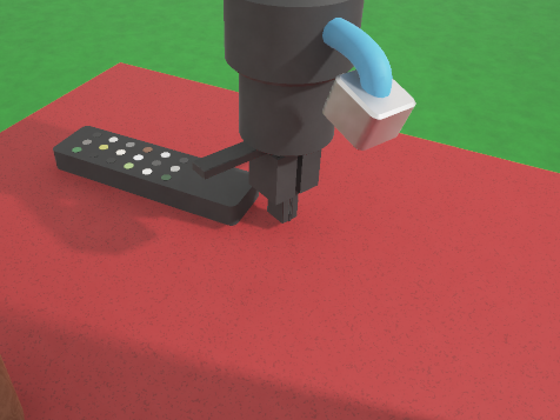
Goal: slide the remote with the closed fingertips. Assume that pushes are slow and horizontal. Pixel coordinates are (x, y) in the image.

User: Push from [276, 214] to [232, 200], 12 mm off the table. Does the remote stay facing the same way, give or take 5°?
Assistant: Yes
